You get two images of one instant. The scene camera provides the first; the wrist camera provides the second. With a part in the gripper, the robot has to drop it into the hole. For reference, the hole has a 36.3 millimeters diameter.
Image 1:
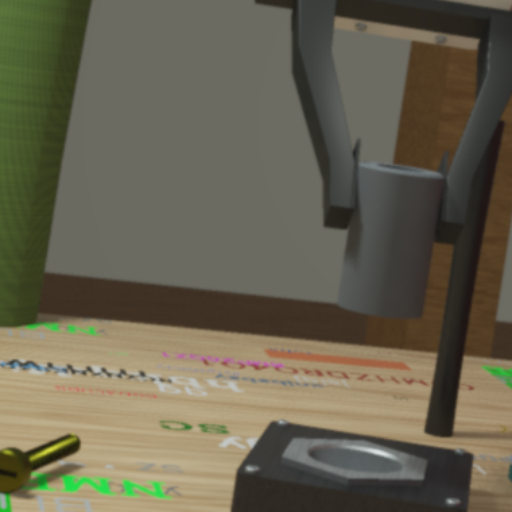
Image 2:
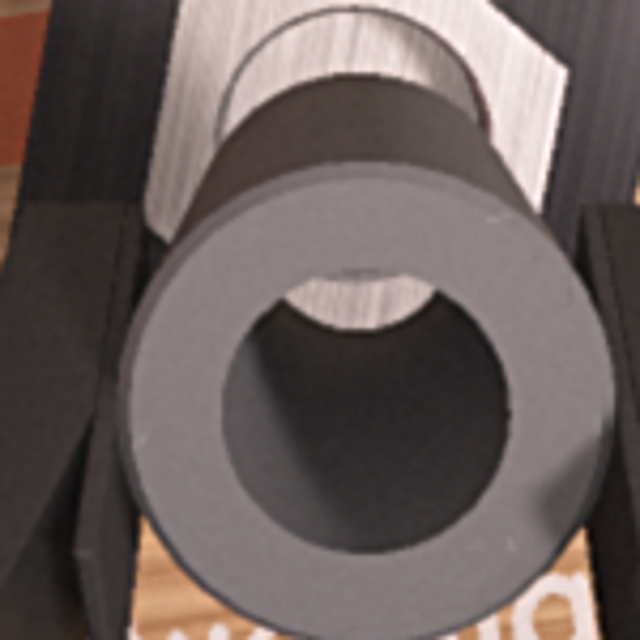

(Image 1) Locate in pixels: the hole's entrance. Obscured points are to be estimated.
(356, 458)

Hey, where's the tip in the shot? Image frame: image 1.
(379, 309)

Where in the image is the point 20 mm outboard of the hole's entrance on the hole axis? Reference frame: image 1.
(364, 406)

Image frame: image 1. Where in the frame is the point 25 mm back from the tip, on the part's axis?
(389, 244)

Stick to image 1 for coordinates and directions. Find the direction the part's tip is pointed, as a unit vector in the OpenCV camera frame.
[-0.15, 0.99, 0.03]

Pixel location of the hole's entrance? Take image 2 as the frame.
(353, 145)

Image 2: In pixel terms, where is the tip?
(357, 235)

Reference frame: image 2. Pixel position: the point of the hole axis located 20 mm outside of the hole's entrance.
(354, 170)

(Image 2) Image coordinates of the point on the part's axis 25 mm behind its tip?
(360, 299)

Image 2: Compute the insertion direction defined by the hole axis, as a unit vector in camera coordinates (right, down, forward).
[0.00, -0.06, 1.00]

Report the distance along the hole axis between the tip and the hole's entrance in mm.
57.5 mm

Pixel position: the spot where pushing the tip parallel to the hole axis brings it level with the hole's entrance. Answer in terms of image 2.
(353, 145)

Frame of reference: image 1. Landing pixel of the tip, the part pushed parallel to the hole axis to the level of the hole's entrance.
(356, 458)

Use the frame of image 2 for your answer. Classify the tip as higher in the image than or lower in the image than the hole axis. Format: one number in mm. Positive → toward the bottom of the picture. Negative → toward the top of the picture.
0.0

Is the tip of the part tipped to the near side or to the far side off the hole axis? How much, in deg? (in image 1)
0°
